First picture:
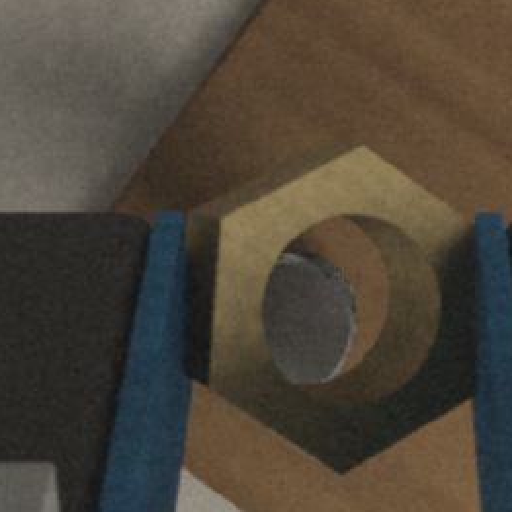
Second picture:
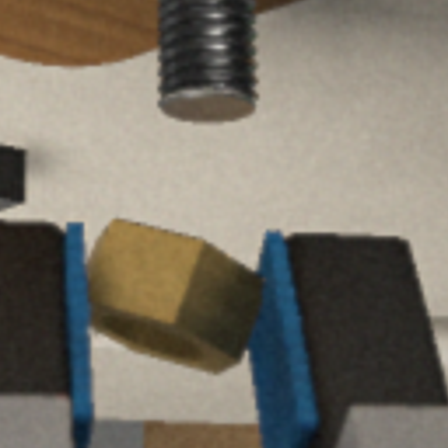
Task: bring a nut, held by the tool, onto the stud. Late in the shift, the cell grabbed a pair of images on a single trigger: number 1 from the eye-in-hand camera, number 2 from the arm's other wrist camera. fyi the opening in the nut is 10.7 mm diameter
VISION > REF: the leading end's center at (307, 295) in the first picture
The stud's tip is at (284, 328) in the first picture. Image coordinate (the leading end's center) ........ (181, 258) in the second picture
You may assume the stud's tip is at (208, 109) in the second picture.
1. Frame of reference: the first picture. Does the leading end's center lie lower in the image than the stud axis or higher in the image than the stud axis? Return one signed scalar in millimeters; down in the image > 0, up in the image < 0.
-3.1
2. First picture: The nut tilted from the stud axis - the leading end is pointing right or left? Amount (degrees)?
20° left
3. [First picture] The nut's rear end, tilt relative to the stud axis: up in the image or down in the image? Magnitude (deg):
1° down
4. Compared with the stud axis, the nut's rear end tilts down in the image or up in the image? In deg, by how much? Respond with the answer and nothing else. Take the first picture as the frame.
1° down
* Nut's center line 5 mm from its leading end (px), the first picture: (332, 303)
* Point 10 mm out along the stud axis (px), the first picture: (277, 341)
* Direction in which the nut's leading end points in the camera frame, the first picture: [-0.33, 0.10, 0.94]
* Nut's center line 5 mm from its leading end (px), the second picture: (164, 305)
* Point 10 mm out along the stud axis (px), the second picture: (208, 209)
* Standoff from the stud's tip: 14.2 mm
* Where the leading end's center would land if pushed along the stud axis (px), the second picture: (182, 117)
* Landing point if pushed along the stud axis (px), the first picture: (314, 283)
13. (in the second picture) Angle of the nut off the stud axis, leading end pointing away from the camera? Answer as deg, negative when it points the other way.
+5
